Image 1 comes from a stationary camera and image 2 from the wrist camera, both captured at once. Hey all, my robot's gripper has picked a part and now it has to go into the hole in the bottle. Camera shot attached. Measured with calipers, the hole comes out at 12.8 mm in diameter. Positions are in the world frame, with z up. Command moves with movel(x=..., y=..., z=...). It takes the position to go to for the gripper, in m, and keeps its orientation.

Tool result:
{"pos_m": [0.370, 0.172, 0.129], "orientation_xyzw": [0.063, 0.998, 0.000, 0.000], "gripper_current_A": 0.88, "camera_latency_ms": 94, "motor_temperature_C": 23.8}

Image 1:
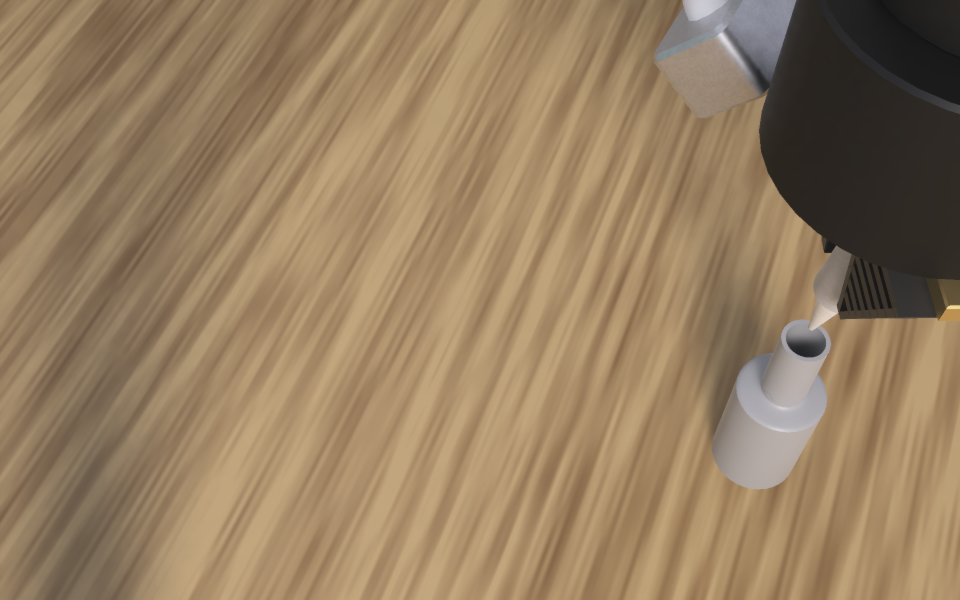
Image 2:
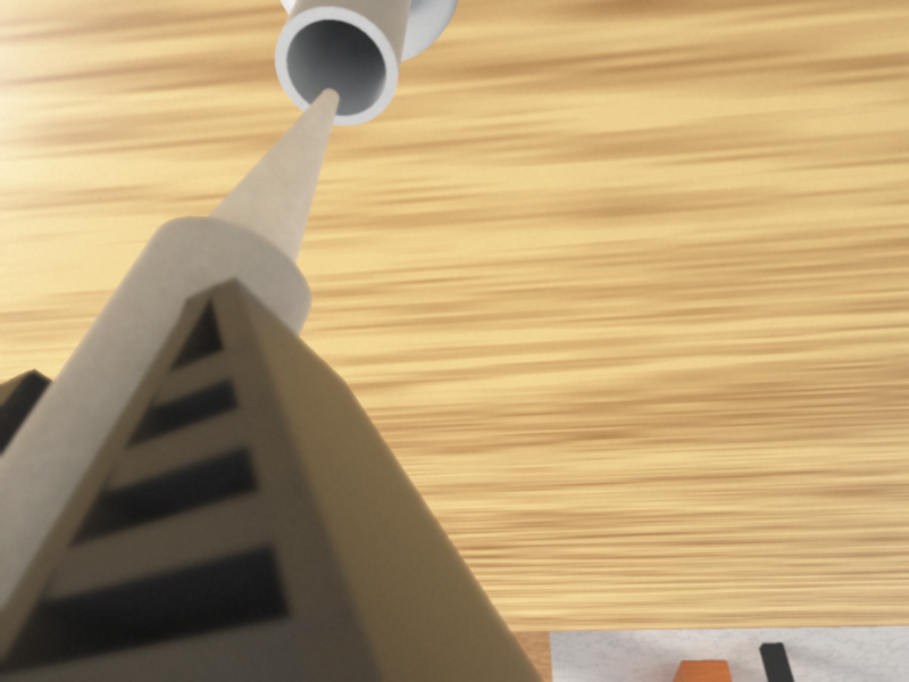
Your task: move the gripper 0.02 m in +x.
movel(x=0.390, y=0.172, z=0.129)
